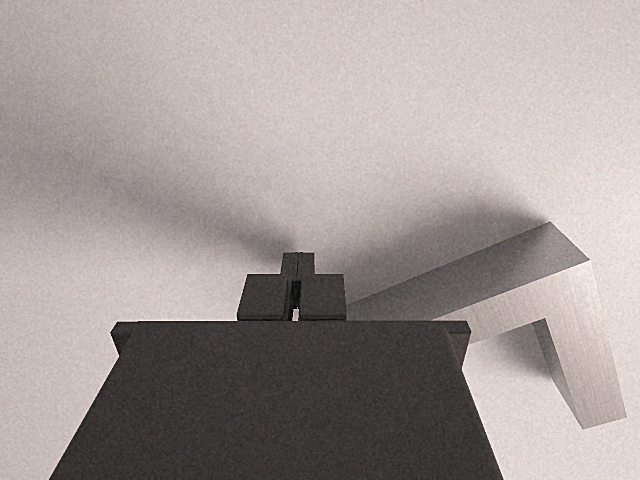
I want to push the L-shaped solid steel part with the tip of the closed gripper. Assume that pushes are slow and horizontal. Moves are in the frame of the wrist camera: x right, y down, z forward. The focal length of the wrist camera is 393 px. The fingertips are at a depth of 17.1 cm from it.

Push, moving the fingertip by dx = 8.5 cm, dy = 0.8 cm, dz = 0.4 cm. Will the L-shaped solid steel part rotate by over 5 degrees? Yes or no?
No

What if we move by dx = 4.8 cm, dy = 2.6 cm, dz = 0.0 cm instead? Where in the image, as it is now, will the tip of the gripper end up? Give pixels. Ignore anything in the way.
[410, 326]

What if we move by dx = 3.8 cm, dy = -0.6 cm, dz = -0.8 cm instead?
[391, 251]

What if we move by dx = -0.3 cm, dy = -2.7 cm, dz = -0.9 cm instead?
[290, 200]
